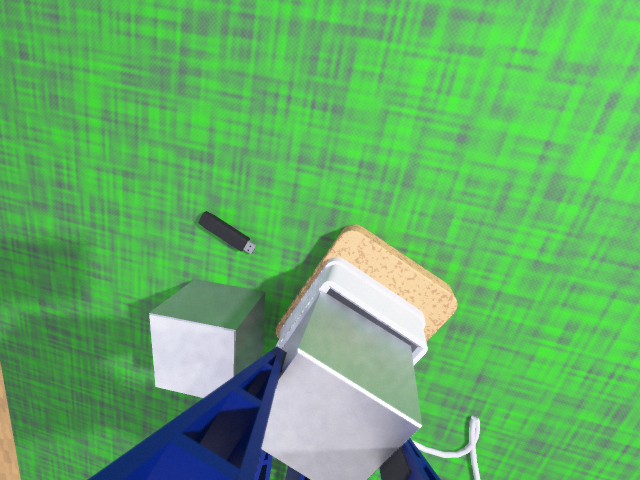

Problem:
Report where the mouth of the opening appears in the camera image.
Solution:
(344, 354)
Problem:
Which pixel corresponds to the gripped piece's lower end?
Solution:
(339, 352)
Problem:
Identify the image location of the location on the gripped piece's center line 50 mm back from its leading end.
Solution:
(324, 424)
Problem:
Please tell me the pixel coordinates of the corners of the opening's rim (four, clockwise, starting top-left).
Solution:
(329, 289), (418, 348), (357, 412), (277, 359)
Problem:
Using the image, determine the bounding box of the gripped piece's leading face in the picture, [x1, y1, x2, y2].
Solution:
[276, 291, 408, 408]
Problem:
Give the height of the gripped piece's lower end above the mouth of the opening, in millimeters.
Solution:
0 mm
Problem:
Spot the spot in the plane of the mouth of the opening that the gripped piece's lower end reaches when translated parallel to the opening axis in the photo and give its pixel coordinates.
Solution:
(339, 352)
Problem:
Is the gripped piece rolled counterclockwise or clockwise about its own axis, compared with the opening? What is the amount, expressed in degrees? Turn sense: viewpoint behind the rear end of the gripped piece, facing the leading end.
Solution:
counterclockwise, 2 deg
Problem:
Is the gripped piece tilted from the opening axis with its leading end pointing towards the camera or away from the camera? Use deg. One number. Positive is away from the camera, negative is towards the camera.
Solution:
0
